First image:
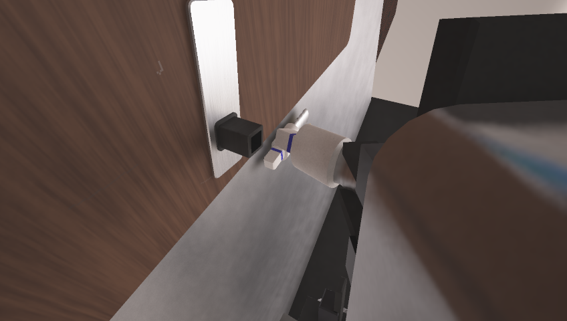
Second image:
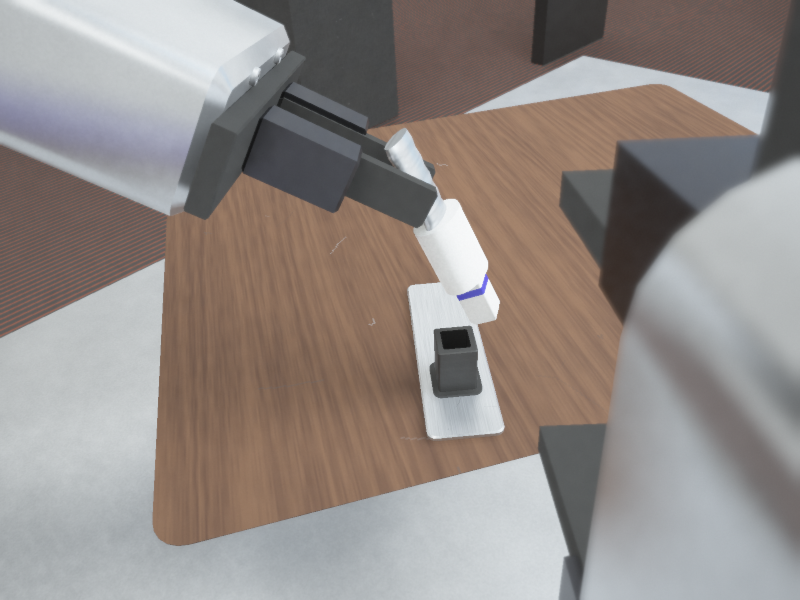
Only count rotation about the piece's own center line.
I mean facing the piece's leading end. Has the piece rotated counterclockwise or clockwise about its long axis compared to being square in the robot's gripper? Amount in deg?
Counterclockwise, 16°
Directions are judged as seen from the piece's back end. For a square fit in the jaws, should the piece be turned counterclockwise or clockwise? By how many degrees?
Counterclockwise, 16°
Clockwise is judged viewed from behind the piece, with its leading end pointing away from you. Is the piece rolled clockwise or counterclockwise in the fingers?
Clockwise
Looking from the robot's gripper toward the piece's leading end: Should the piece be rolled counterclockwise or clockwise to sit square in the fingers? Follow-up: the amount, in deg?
Counterclockwise, 16°
